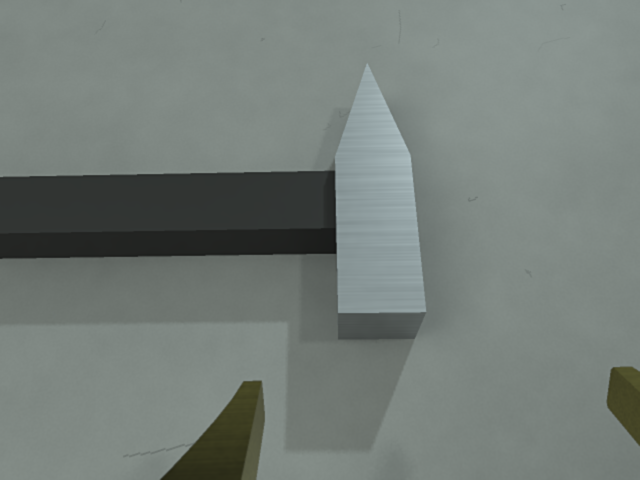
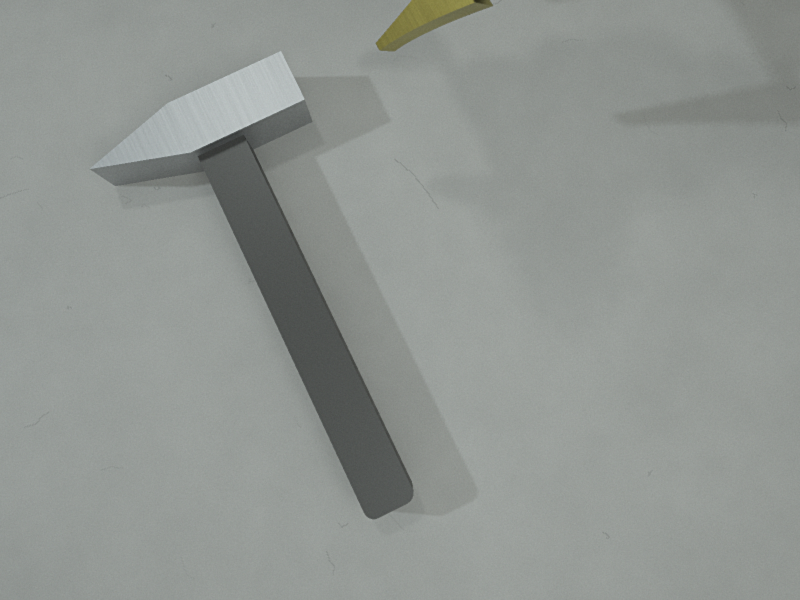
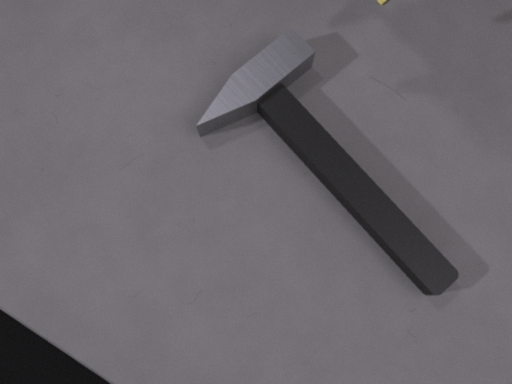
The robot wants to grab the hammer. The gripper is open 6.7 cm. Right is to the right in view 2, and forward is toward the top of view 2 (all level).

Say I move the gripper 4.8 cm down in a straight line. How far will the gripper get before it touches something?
All the way
